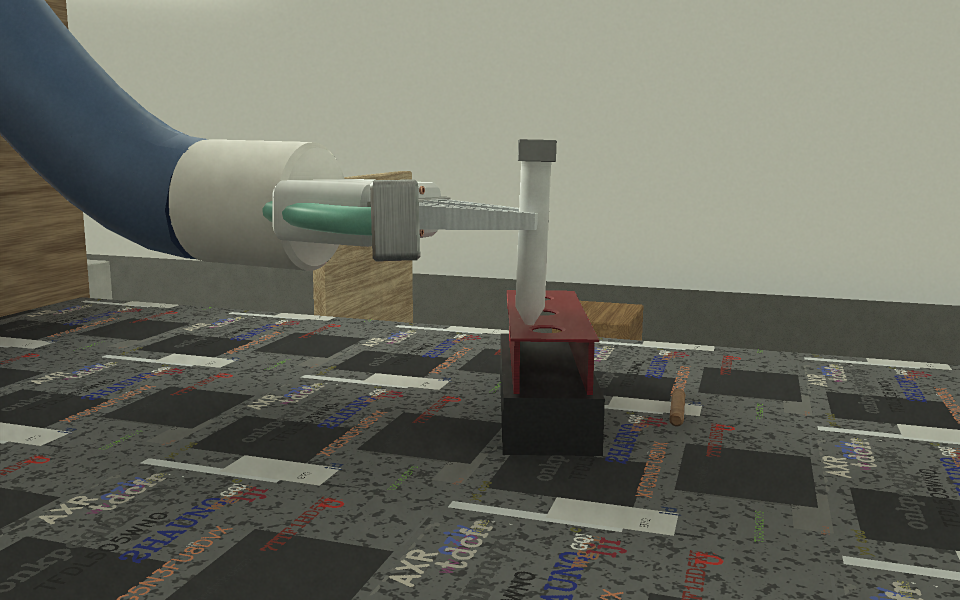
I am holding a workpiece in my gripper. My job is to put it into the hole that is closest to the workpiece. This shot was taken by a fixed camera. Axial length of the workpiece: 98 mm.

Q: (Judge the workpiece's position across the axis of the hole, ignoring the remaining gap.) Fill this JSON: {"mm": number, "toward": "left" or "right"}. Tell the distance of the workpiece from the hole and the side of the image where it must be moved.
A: {"mm": 9.6, "toward": "right"}
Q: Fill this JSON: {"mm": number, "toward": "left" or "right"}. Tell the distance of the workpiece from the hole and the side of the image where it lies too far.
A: {"mm": 9.6, "toward": "left"}
